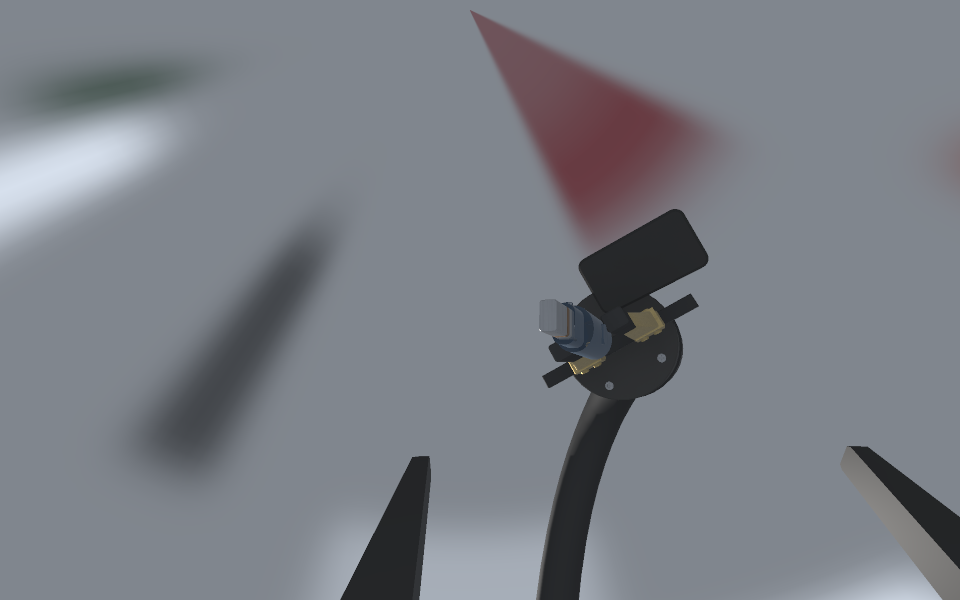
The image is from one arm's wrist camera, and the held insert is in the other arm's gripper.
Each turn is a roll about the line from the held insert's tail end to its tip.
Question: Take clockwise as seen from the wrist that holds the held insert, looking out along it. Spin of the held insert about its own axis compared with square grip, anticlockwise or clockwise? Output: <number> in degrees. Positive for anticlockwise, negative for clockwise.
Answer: +28
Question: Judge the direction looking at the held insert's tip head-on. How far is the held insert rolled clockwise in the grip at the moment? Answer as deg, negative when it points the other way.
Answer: +28
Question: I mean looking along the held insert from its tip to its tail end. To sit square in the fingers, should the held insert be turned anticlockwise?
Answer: yes
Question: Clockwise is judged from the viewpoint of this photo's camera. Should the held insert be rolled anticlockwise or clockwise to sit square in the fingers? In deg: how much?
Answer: 28° anticlockwise
